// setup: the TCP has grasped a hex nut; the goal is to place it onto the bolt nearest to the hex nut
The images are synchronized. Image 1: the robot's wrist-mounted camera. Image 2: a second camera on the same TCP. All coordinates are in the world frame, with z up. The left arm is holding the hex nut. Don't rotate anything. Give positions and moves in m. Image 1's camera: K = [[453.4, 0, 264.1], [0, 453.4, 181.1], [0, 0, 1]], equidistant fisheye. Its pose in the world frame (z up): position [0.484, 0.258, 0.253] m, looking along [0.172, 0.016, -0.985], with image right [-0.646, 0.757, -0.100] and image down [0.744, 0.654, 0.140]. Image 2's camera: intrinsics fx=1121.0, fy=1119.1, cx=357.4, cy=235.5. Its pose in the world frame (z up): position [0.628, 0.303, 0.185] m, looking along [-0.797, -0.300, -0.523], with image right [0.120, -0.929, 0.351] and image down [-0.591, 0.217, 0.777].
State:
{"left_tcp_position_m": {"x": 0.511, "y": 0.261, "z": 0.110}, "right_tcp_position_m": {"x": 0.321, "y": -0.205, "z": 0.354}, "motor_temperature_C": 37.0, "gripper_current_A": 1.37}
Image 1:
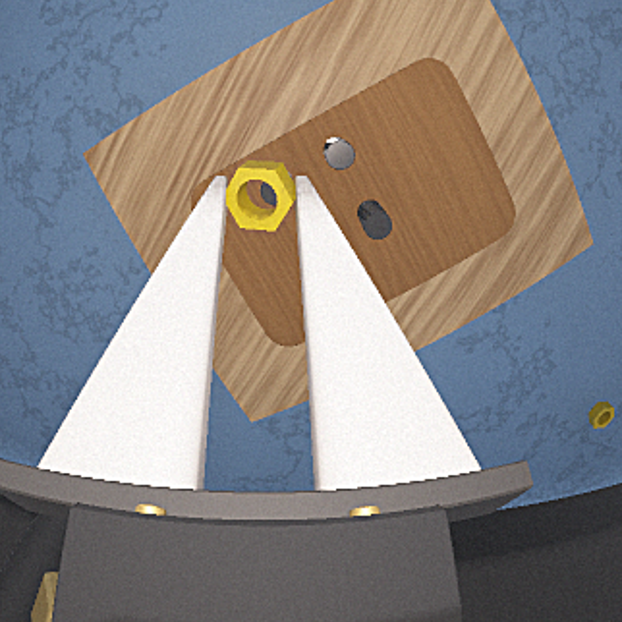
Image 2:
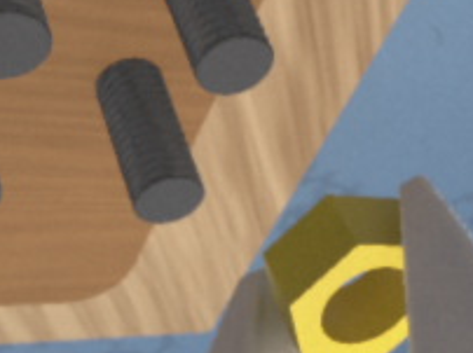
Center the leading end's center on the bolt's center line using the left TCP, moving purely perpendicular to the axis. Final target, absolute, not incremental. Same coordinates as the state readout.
{"x": 0.515, "y": 0.265, "z": 0.110}
